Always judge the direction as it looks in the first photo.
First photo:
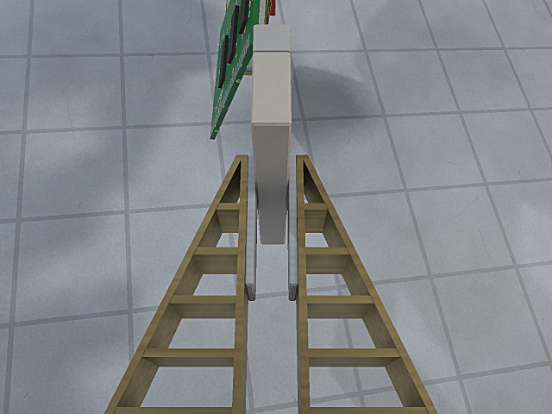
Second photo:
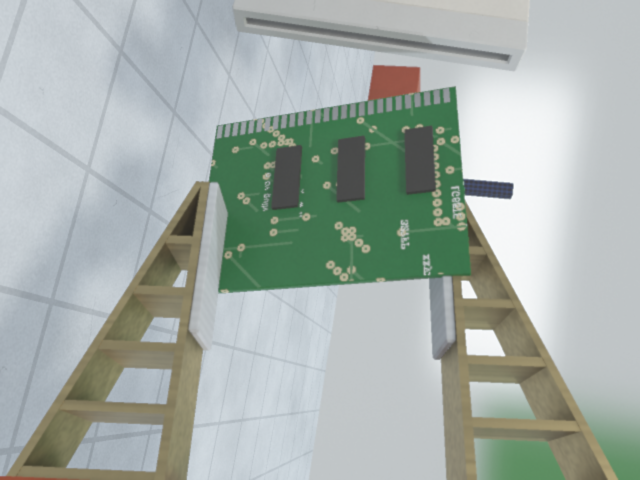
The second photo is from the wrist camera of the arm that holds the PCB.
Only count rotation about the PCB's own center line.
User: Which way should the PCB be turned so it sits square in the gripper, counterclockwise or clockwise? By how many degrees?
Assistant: Counterclockwise, 17°
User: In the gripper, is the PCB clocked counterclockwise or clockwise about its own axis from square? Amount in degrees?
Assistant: Clockwise, 17°
